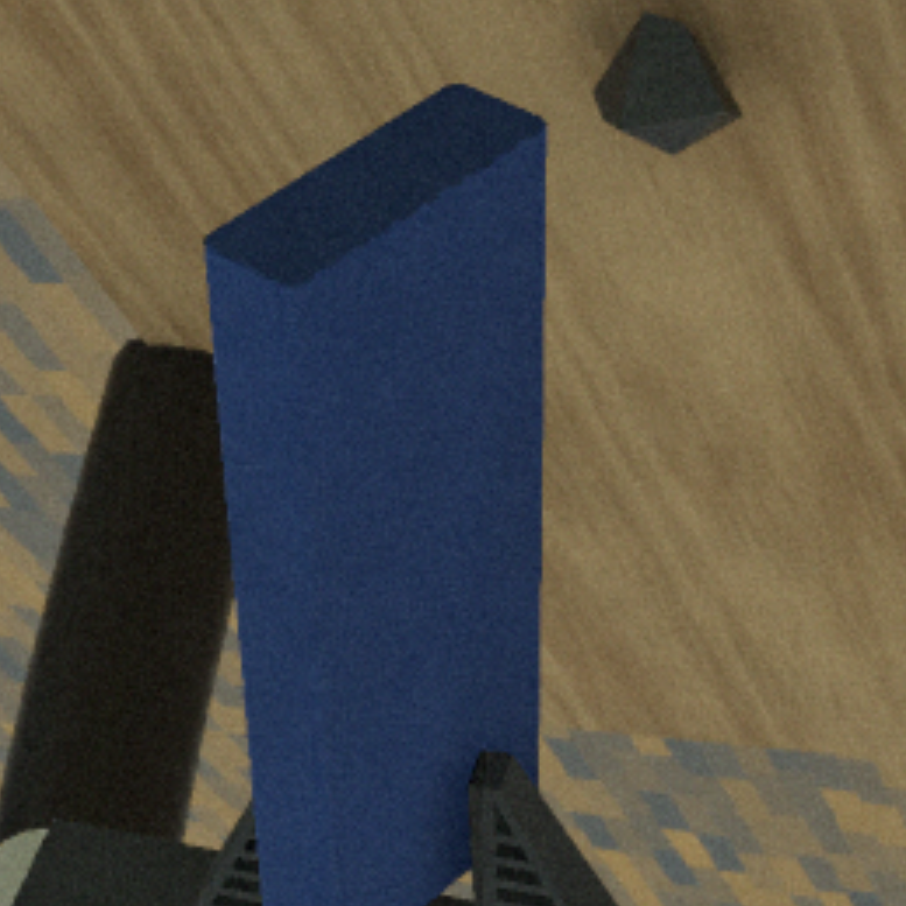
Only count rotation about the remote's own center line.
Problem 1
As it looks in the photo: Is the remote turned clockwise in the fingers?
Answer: yes
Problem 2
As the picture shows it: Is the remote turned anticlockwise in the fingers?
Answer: no
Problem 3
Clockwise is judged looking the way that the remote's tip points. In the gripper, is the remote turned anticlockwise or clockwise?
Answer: anticlockwise
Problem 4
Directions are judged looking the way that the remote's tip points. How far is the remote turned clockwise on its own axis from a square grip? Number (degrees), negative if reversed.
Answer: -28
